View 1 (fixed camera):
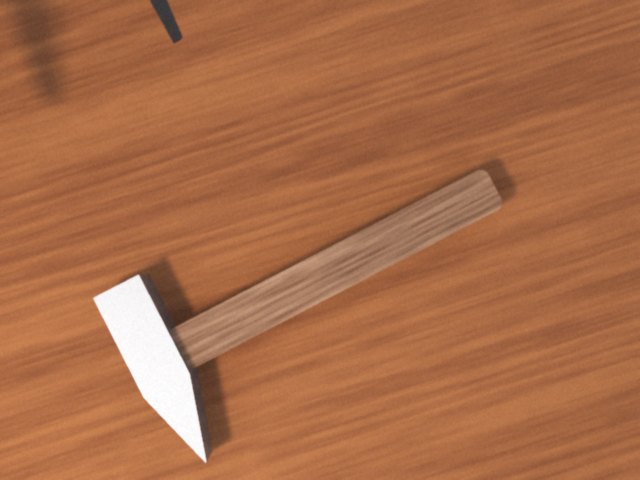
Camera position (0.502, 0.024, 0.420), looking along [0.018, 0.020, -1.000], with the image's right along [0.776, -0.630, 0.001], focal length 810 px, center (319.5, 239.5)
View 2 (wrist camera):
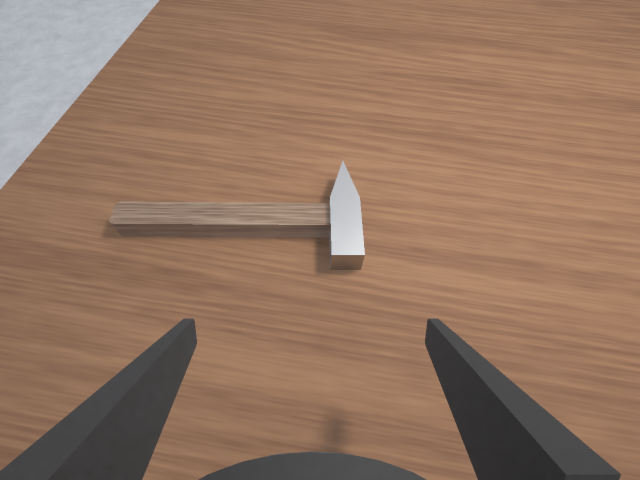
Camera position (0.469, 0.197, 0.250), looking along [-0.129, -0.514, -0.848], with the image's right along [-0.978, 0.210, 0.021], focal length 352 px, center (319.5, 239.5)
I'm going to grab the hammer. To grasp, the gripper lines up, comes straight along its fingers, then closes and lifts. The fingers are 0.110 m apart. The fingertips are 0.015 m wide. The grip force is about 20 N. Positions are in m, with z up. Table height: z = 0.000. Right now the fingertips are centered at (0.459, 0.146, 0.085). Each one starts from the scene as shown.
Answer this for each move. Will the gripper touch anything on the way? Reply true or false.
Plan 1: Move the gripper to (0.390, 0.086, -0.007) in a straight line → true
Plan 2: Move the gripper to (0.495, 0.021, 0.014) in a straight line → true
